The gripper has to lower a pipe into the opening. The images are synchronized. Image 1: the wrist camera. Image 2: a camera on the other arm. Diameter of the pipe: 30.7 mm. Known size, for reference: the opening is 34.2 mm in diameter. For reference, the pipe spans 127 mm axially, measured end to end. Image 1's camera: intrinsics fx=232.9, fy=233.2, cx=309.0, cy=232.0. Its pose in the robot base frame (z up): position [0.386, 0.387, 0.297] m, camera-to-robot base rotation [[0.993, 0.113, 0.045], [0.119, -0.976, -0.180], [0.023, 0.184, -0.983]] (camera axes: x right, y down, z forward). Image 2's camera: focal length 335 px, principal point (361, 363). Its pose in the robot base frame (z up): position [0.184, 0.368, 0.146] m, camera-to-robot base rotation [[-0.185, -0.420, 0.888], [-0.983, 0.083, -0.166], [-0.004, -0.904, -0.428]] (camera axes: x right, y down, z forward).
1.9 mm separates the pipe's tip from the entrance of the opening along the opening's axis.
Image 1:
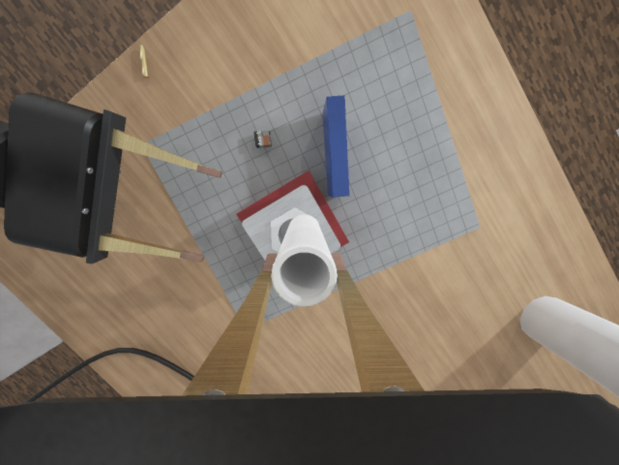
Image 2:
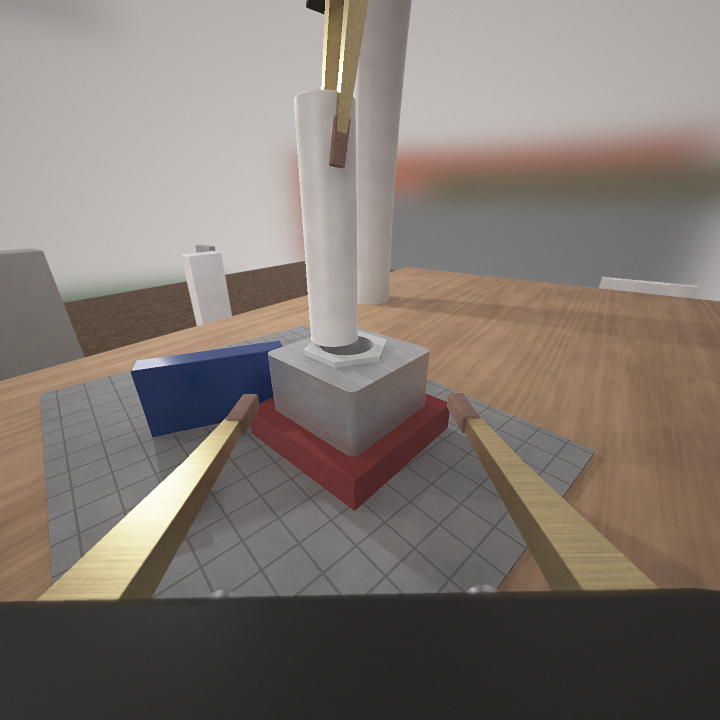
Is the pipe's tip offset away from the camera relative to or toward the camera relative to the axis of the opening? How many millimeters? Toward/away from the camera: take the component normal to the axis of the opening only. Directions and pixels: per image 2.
Away, 7.5 mm
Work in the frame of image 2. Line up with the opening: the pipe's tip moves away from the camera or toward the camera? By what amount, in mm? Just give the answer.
Toward, 7.5 mm
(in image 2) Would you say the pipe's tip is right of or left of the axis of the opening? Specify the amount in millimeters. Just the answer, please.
Left, 7.6 mm
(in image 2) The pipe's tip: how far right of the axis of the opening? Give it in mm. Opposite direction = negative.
-7.6
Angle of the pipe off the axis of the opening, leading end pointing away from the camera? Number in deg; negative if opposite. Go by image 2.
0
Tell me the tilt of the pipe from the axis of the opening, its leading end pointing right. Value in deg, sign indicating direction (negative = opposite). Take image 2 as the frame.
0
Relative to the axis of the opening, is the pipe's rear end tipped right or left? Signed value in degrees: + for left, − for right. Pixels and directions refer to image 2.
0
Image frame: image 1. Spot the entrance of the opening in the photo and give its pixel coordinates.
(295, 235)
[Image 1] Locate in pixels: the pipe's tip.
(304, 229)
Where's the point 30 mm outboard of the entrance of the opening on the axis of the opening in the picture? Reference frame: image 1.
(293, 241)
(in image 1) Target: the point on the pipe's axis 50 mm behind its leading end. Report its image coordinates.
(304, 240)
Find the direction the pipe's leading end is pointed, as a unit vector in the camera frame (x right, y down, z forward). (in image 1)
[-0.02, -0.18, 0.98]
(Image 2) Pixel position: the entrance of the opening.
(346, 344)
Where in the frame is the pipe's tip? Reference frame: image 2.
(334, 337)
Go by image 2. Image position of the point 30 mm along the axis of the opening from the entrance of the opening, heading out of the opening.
(345, 298)
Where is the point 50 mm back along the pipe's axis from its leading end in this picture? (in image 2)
(331, 259)
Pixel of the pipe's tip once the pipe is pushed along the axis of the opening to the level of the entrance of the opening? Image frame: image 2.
(334, 340)
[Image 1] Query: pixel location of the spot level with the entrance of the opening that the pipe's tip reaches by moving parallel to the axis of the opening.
(304, 229)
